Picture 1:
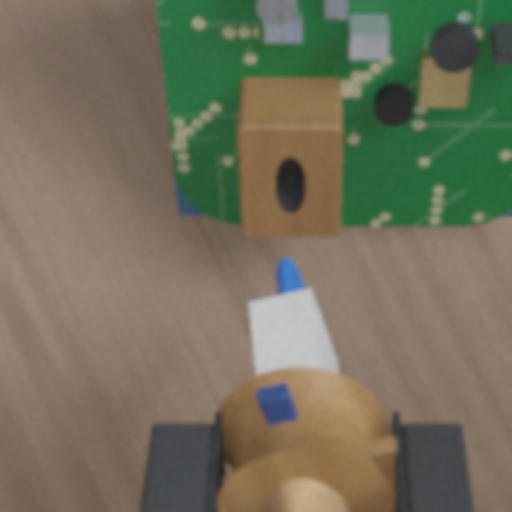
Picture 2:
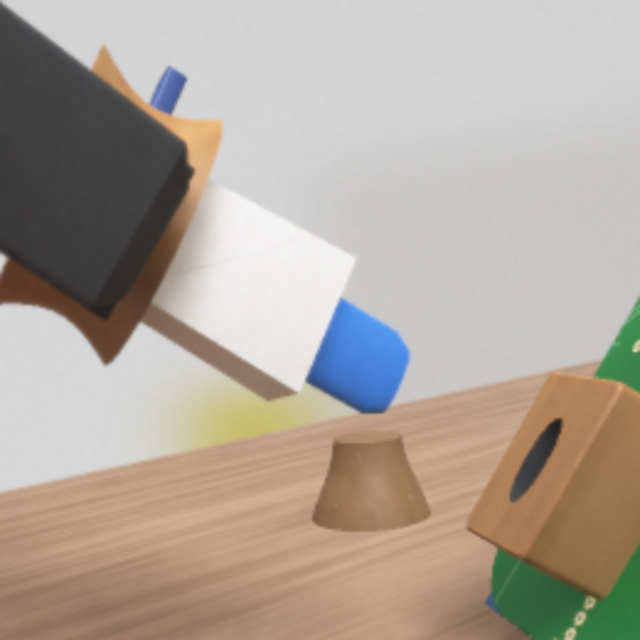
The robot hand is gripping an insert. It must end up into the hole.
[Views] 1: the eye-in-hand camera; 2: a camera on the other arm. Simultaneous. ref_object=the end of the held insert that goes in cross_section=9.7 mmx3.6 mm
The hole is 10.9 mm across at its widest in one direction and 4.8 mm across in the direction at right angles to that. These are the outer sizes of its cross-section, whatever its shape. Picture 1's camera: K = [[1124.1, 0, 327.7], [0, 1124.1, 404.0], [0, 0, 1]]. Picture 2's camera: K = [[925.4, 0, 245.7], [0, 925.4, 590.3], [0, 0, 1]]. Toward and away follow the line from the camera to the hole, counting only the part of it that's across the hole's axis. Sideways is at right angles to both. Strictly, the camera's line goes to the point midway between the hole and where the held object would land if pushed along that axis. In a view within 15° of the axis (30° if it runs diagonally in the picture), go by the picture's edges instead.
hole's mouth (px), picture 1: (290, 186)
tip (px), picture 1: (290, 276)
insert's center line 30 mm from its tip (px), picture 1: (303, 442)
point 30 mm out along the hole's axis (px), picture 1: (288, 327)
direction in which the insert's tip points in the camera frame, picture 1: [-0.07, -0.76, 0.65]
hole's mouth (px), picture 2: (535, 460)
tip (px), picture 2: (395, 382)
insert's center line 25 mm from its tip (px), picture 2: (195, 265)
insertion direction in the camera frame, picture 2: [0.87, 0.39, 0.31]
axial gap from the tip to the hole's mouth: 20 mm
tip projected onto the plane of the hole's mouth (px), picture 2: (536, 461)
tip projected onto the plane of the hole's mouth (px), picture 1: (291, 186)
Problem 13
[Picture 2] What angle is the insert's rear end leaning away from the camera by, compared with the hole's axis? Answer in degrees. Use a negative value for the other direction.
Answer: -4
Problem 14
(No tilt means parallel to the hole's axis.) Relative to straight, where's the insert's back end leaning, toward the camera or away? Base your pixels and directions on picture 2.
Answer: It's leaning toward the camera.
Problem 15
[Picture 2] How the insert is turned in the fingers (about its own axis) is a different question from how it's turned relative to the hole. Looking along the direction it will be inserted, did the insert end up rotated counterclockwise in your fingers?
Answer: Yes
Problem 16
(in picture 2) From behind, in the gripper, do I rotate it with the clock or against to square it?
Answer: with
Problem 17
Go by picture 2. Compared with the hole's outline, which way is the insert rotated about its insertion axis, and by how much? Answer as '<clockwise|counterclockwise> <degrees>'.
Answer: counterclockwise 15
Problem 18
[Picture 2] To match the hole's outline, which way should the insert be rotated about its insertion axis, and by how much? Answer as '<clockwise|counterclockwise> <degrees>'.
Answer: clockwise 15
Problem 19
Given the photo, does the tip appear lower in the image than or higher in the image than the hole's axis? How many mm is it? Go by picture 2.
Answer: 0 mm
